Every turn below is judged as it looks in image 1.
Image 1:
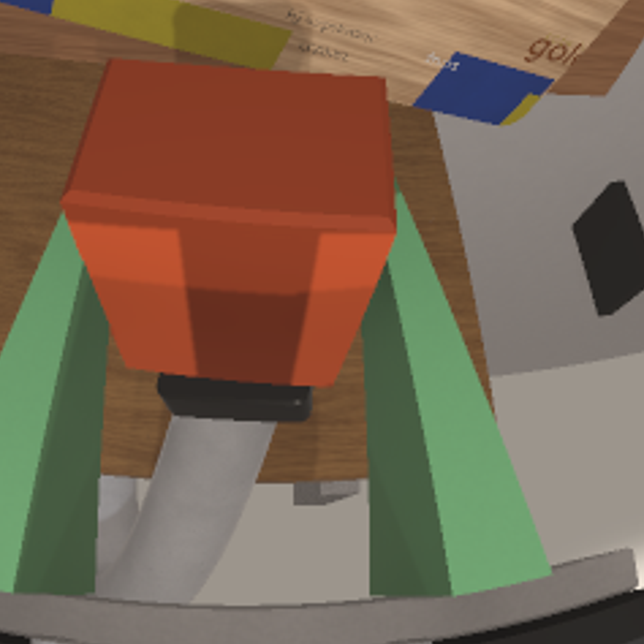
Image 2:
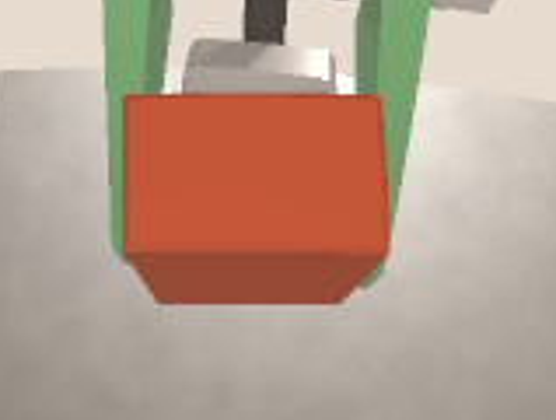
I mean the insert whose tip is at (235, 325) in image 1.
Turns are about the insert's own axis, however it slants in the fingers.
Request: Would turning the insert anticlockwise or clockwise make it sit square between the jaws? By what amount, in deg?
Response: 5.6 degrees anticlockwise

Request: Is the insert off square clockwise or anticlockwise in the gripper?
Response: clockwise
